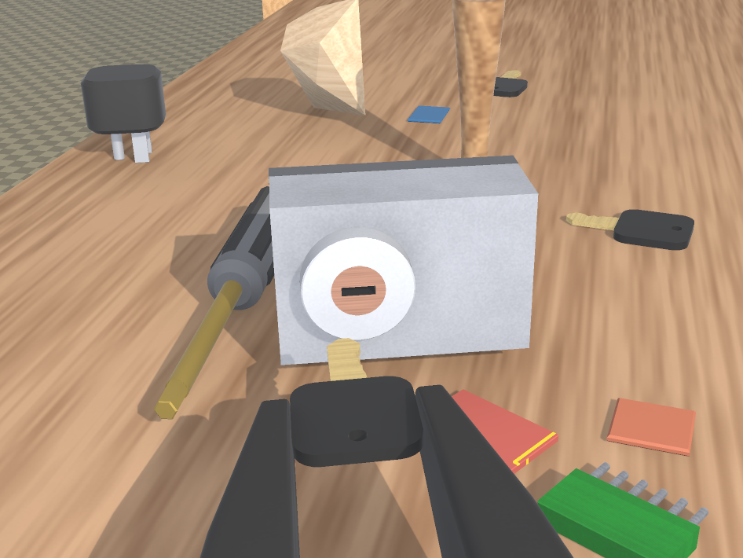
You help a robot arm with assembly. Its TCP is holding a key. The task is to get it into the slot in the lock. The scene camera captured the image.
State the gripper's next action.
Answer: Shift the key 6 mm right and 1 mm towards the camera. Then slide it straight in.
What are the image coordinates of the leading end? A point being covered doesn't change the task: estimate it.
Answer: [343, 342]
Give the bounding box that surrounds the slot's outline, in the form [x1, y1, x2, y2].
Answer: [341, 285, 375, 296]
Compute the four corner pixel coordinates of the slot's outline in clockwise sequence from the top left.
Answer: [341, 287], [375, 285], [375, 294], [341, 296]
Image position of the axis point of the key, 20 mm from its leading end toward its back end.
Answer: [350, 386]
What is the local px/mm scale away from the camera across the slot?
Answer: 3.4
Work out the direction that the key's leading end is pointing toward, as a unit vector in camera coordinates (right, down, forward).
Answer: [-0.10, -0.45, 0.89]
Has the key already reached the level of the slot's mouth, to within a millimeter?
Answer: no
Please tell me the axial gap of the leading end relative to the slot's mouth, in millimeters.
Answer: 24
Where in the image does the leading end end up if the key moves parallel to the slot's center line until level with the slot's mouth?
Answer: [337, 297]
